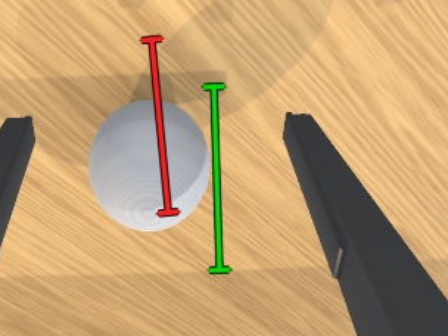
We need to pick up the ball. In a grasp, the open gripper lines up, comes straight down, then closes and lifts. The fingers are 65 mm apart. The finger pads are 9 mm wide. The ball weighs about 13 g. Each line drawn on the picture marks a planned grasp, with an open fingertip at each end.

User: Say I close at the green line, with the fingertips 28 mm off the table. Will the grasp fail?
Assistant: Yes.
